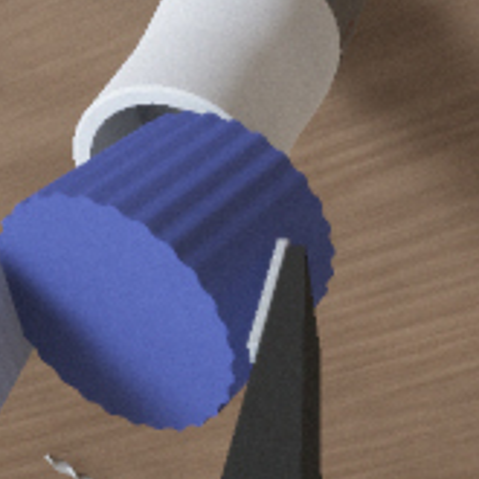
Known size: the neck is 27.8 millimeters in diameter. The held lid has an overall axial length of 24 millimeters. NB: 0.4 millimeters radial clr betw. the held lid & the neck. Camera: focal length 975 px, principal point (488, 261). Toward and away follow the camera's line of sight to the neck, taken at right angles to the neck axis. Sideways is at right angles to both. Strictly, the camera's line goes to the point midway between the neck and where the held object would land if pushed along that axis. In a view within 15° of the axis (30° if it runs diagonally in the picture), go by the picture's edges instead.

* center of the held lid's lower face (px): (226, 223)
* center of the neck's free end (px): (170, 175)
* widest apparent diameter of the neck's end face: 197 px
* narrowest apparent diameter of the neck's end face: 146 px
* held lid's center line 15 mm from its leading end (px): (157, 281)
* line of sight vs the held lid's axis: 47°
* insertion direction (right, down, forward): [0.07, -0.61, 0.79]
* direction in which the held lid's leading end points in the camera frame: [0.36, -0.50, 0.78]
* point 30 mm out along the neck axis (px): (87, 312)
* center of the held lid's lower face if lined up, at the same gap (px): (150, 207)
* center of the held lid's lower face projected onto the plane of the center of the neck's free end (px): (242, 190)

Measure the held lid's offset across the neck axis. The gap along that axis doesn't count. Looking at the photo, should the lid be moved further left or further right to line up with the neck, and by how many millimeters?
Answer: Further left, 9.7 mm

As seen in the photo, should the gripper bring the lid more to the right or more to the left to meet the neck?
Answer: It should bring it more to the left.

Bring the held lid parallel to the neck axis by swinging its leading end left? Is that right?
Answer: yes

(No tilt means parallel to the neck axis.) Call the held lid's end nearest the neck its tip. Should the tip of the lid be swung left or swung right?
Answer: It should be swung left.
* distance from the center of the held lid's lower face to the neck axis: 10.3 mm
